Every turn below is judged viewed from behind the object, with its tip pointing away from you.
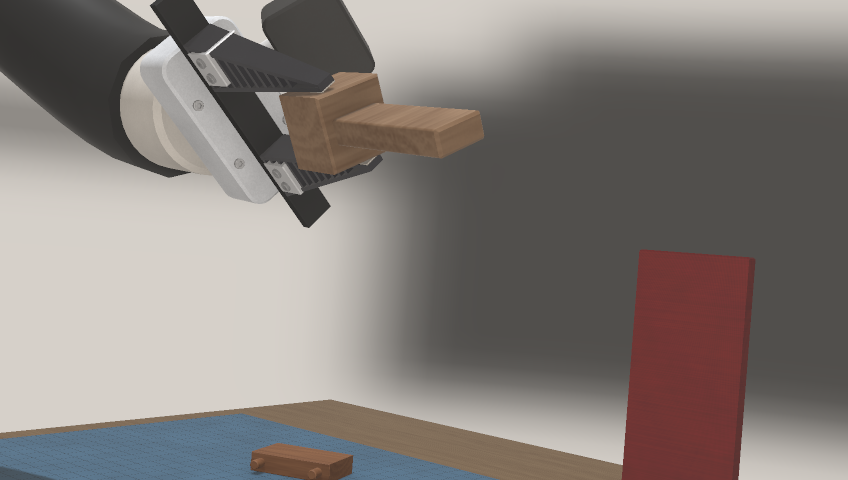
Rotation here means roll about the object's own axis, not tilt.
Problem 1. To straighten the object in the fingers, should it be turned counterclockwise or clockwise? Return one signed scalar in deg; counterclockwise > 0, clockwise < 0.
-20
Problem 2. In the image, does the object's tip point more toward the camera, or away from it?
Toward
